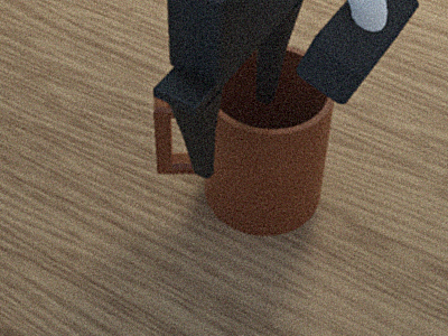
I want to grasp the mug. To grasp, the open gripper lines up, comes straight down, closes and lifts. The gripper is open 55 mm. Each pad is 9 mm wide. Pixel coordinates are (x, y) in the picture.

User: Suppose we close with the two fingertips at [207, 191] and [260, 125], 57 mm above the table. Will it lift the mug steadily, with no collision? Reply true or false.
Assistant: true
